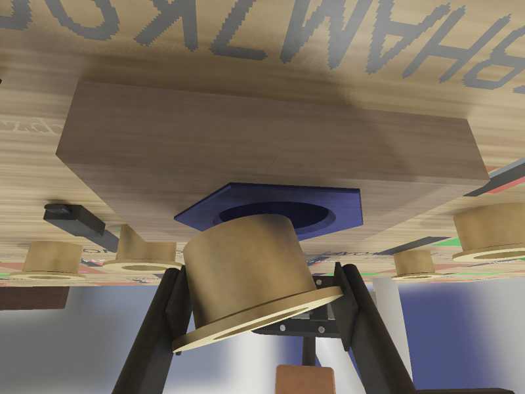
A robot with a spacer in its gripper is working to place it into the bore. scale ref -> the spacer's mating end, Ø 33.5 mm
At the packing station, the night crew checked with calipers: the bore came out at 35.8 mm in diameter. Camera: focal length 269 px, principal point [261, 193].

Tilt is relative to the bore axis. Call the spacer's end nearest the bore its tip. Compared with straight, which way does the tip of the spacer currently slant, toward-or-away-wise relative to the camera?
Away from the camera

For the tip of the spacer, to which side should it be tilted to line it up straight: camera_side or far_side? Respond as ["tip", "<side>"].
["tip", "camera_side"]

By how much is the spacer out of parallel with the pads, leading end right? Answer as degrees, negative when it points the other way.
-16

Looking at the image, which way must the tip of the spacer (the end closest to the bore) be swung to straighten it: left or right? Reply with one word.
right

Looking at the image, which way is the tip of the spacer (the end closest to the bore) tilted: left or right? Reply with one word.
left

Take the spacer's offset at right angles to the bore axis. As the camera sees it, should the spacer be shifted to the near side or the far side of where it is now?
the far side

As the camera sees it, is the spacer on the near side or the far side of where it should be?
the near side

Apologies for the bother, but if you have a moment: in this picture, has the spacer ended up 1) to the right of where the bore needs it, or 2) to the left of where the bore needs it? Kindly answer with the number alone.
2

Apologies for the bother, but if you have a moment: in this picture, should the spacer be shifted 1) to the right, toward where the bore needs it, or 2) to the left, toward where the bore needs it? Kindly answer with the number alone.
1
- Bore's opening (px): [273, 223]
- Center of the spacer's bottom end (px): [239, 240]
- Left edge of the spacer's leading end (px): [184, 256]
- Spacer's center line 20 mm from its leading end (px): [258, 308]
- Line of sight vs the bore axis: 74°
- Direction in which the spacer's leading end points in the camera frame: [-0.29, -0.84, 0.46]
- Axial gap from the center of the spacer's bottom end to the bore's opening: 6.7 mm
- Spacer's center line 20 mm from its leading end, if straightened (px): [238, 312]
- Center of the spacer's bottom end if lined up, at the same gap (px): [274, 243]
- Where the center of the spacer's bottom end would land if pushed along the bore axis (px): [239, 219]
